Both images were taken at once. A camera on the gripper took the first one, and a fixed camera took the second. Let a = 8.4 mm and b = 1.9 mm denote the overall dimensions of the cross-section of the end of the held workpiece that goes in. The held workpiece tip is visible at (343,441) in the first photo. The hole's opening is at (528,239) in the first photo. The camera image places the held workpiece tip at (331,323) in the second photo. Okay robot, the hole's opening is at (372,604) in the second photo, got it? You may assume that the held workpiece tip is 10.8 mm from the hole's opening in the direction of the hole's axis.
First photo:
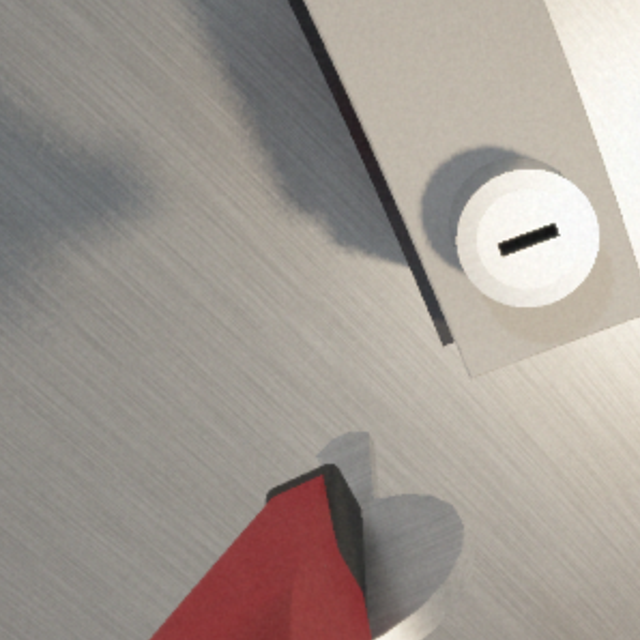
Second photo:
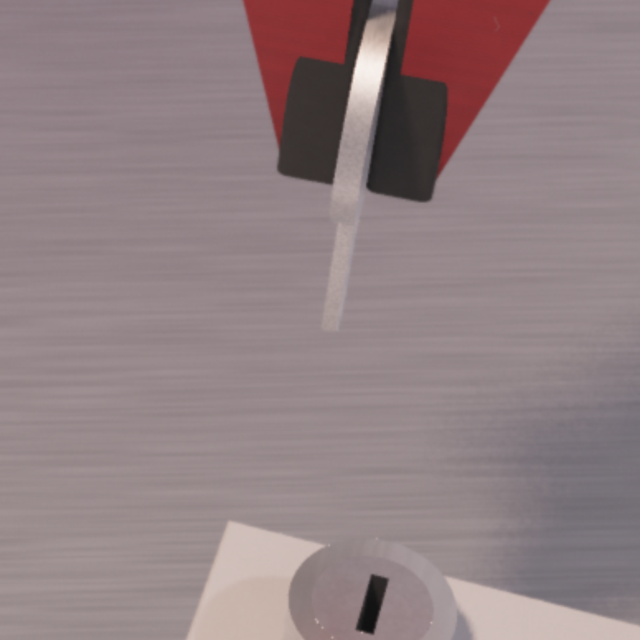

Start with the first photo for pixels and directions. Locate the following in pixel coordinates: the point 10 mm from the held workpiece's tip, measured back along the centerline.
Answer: (343,473)
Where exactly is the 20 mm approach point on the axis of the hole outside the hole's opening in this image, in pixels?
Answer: (557,280)
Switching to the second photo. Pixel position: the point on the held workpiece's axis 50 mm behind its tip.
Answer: (384,9)
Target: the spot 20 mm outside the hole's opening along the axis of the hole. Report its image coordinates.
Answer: (392,496)
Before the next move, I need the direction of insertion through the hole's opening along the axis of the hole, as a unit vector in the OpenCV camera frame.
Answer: [0.01, 0.70, 0.72]
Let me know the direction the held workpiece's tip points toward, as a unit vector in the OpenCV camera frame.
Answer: [0.00, 0.68, 0.73]
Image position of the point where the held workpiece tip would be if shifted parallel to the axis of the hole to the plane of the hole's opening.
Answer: (323,381)
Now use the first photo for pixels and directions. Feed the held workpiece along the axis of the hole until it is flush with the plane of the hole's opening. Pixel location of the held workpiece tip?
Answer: (343,409)
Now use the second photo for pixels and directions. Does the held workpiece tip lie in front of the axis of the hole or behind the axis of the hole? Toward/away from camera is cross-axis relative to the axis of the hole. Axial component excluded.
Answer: Behind
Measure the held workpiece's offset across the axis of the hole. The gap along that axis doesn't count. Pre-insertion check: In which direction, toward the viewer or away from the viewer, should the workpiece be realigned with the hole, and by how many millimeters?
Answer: Toward the viewer, 35 mm
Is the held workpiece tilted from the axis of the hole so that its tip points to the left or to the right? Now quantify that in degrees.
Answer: Left, 1°
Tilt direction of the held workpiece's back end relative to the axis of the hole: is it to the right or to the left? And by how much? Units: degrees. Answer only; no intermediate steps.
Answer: Right, 1°
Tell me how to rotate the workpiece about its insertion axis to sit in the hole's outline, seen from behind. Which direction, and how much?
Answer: Clockwise, 3 degrees
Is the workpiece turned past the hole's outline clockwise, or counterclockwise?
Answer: counterclockwise
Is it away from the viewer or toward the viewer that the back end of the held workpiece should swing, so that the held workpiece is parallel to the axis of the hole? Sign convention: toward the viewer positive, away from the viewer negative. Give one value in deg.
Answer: -1
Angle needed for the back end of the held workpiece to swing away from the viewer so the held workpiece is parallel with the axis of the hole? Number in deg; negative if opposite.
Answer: 1
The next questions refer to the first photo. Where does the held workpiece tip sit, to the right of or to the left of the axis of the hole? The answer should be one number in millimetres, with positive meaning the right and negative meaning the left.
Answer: -31
